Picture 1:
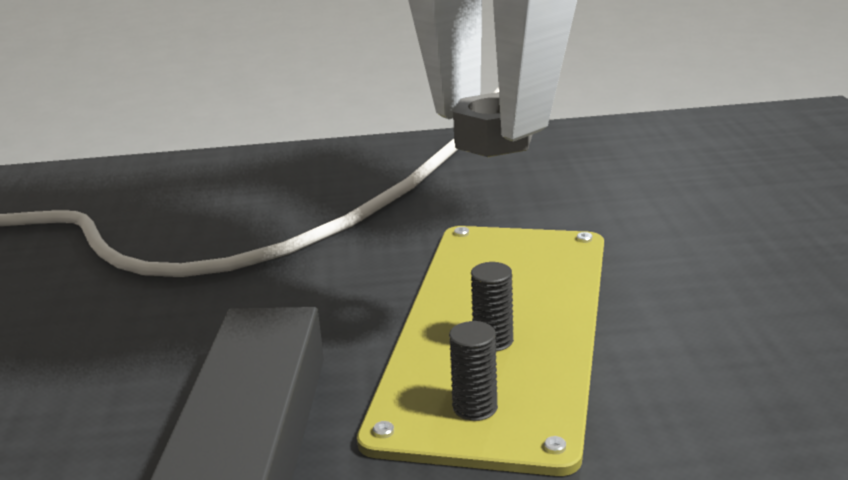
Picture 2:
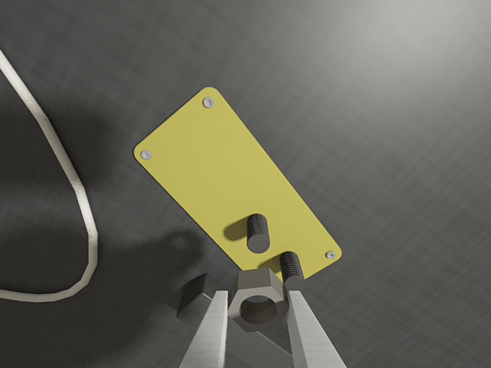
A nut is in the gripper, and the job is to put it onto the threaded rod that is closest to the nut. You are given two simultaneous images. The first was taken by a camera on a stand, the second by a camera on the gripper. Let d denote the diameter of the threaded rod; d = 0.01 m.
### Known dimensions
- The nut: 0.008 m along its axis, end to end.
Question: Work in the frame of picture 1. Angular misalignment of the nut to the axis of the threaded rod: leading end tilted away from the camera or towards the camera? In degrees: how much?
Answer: 0.0 degrees

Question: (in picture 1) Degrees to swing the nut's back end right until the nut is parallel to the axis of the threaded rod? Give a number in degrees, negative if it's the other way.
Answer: 0.0

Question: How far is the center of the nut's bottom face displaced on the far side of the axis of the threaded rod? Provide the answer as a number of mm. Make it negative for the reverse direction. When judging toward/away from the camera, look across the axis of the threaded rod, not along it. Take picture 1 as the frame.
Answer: +3.7

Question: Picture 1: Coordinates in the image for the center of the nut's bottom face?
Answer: x=493, y=142

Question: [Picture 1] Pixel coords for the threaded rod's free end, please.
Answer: x=491, y=270

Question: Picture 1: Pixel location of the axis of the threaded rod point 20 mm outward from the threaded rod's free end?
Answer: x=489, y=191

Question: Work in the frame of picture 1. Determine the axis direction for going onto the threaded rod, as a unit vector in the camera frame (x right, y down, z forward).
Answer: [0.05, 0.89, 0.45]

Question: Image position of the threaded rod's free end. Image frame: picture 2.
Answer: x=258, y=244

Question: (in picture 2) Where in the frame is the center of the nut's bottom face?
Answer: x=257, y=289

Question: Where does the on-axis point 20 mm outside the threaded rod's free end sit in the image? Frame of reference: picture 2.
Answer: x=260, y=276

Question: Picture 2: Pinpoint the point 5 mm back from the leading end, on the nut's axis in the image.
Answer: x=257, y=301

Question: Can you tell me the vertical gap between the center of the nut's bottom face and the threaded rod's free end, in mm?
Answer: 30.3 mm

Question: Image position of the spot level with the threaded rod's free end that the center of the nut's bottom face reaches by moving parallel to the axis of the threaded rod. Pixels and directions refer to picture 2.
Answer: x=254, y=237

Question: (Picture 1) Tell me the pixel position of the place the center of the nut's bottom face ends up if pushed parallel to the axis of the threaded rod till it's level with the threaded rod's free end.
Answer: x=496, y=263

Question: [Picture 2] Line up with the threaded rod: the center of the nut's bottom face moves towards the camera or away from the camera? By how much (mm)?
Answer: away, 3.5 mm
